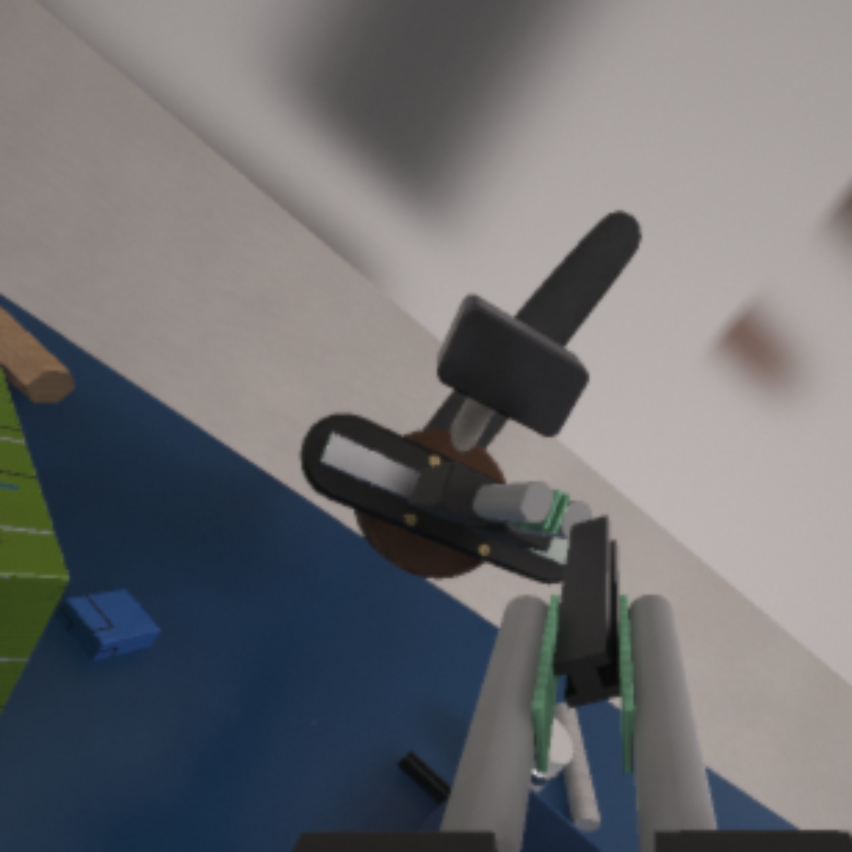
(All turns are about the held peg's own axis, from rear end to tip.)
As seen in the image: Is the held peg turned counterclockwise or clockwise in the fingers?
counterclockwise
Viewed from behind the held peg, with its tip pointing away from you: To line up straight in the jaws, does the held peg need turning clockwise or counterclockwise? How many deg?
clockwise, 16.9°
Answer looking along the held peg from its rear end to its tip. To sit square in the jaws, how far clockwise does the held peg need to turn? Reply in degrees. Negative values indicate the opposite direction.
16.9
